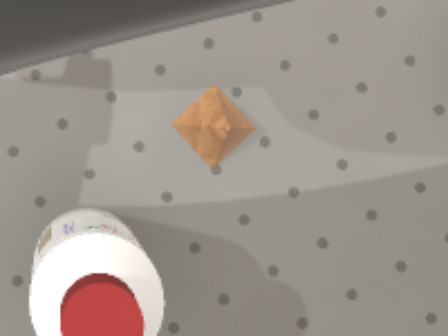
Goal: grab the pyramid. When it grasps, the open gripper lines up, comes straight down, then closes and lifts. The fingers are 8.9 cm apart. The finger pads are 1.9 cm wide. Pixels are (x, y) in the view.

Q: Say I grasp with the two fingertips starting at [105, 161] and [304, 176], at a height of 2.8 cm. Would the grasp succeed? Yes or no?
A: No
